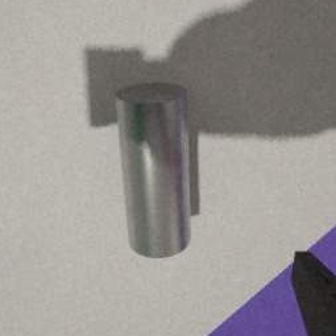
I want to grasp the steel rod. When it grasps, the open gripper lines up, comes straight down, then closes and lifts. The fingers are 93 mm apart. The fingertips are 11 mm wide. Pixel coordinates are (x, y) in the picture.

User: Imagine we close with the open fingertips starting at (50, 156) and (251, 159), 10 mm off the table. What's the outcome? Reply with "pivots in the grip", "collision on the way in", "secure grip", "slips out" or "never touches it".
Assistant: secure grip
